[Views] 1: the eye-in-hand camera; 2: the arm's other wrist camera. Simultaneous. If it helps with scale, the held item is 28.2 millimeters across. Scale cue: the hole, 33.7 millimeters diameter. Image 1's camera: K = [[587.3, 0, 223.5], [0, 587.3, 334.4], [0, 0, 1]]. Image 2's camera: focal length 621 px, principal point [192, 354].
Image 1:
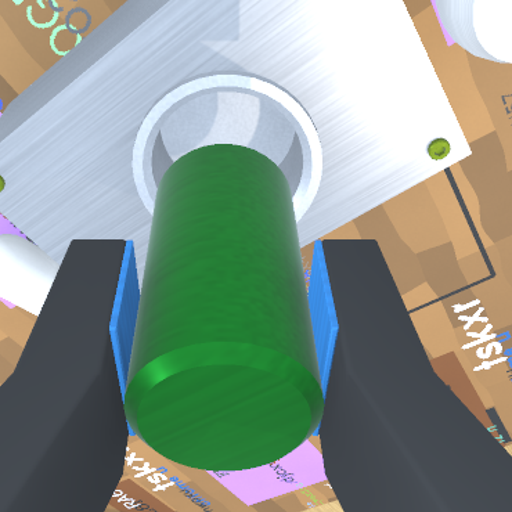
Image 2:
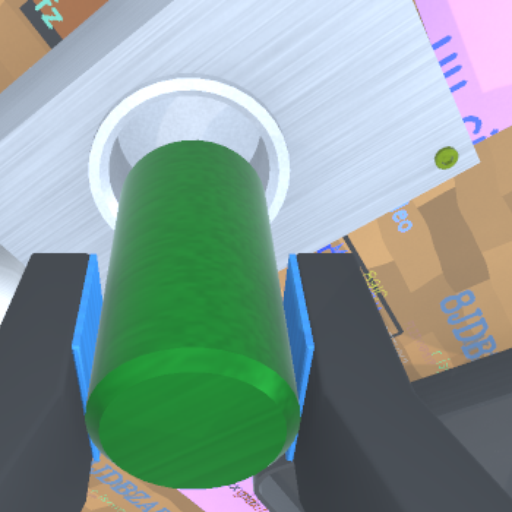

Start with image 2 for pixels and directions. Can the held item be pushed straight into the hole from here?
Yes. It's lined up and straight, so push it straight in.
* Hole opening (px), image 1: [227, 172]
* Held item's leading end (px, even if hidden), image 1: [223, 202]
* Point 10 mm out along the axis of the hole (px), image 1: [227, 195]
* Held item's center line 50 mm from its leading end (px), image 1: [223, 385]
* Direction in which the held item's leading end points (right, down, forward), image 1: [0.00, -0.70, 0.72]
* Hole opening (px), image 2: [189, 180]
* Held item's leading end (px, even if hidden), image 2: [192, 204]
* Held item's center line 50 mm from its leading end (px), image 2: [192, 397]
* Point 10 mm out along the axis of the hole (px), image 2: [189, 206]
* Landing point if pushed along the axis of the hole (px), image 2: [192, 175]
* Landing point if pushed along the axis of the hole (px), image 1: [224, 176]
